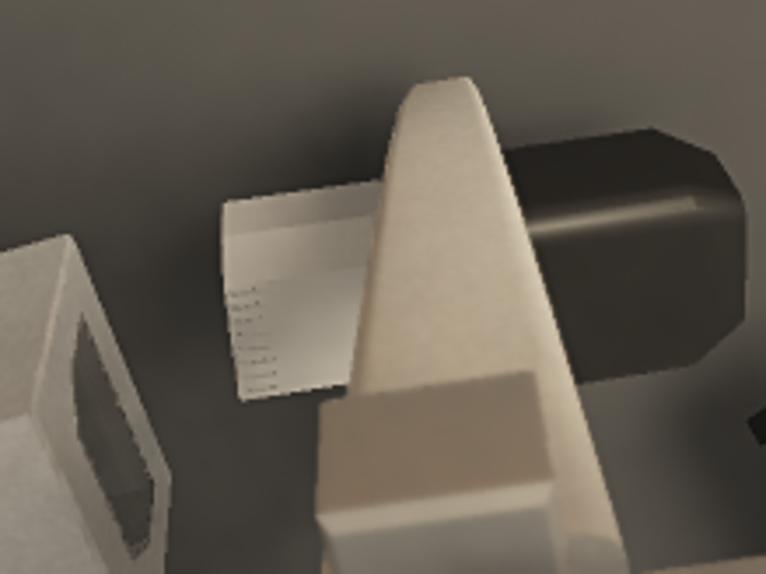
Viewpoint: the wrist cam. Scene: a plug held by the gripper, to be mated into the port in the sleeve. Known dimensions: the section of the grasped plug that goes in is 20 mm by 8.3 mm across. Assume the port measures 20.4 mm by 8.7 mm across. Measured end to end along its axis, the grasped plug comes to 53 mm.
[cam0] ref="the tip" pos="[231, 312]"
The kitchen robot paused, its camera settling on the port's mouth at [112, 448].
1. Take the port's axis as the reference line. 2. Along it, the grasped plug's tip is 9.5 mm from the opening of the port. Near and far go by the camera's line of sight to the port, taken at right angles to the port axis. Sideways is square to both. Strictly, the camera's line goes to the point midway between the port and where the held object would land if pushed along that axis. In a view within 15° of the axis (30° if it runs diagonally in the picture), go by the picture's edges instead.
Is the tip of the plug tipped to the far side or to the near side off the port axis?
Near side

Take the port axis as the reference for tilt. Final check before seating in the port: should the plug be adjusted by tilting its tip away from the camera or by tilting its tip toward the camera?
It should be adjusted by tilting its tip 8° away from the camera.

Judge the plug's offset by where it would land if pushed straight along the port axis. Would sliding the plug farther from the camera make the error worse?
Yes

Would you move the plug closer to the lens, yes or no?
Yes

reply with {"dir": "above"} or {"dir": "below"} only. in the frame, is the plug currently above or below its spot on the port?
{"dir": "above"}

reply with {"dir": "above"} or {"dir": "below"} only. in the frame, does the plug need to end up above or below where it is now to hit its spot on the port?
{"dir": "below"}

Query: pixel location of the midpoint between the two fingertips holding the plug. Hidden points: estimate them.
[469, 230]

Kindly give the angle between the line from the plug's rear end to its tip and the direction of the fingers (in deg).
97

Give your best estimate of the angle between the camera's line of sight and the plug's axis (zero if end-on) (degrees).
86

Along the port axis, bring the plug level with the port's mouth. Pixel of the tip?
[141, 338]

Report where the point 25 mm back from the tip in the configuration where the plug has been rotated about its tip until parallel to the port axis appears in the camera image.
[465, 244]
